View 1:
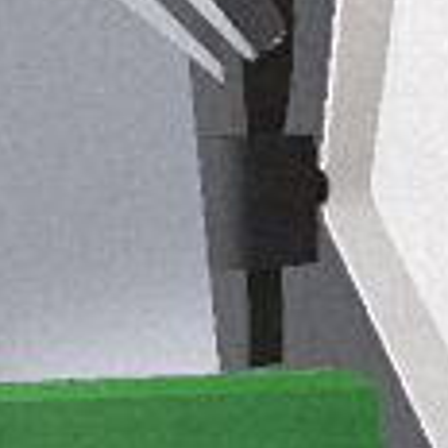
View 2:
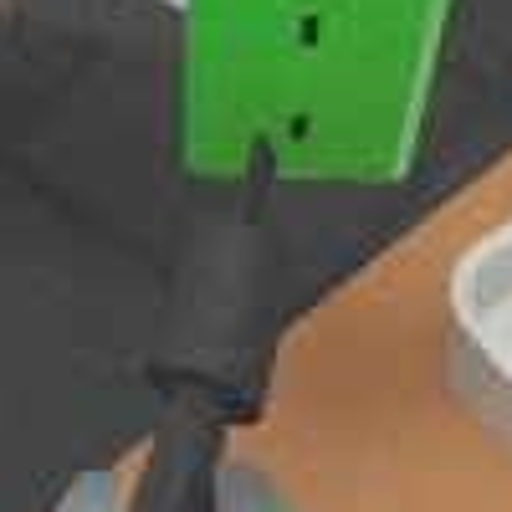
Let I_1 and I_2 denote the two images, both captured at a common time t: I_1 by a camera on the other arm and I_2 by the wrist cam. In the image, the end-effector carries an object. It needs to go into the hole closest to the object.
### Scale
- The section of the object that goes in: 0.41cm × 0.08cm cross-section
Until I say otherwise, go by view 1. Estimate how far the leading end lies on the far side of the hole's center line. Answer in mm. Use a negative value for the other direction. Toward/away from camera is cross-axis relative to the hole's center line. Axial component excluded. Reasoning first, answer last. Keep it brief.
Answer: View 1: leading end at [265, 365], hole at [244, 373]
View 2: leading end at [267, 144], hole at [298, 128]
Let g be the gap along the axis, d the offset away from view 1's camera, and s the offset to the right in view 1
s ≈ 2.1 mm
In view 1 it looks 0.7 mm out along the axis: 1.0 g + 0.01 d = 0.7
In view 2 it looks -2.8 mm across the axis (right is positive): 0.98 d - 0.19 s = -2.8
Solving: g = 0.7 mm, d = -2.4 mm
Final answer: -2.4
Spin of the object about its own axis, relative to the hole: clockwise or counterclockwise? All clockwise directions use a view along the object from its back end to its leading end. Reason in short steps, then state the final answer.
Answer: Across its leading end, its midline runs from [247, 367] to [282, 362]
Matched to the hole, that would run from [245, 366] to [285, 364]
So it's rolled about 24° counterclockwise
Final answer: Counterclockwise
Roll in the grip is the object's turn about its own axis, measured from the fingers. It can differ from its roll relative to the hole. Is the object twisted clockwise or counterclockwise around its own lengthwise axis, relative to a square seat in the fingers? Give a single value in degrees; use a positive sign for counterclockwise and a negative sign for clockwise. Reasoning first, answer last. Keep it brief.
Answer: Across its leading end, its midline runs from [247, 367] to [282, 362]
Square in the fingers, that would run from [245, 366] to [285, 364]
So it's rolled about 24° counterclockwise
Final answer: 24
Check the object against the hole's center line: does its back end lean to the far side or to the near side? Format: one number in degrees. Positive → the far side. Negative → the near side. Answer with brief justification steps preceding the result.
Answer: If it were straight, the object would be seen about 90° from end-on
It's seen about 77° from end-on
Its back end leans 90 - 77 = 13° to the near side, so its leading end points to the far side
Final answer: -13
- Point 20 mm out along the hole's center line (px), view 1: [235, 180]
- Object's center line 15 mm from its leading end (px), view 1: [261, 217]
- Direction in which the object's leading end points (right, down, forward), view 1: [0.03, 1.00, 0.01]
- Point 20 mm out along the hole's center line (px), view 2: [299, 350]
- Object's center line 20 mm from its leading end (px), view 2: [212, 358]
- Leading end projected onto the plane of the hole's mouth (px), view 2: [267, 137]
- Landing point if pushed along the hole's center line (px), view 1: [265, 372]
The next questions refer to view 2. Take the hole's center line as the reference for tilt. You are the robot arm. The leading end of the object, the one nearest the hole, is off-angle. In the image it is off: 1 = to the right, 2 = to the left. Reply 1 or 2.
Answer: 1
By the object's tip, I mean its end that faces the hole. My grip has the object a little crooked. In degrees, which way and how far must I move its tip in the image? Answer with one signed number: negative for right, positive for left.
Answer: 12°
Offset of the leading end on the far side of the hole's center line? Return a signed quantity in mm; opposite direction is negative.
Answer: 1.6
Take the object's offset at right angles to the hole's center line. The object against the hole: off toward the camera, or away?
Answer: away
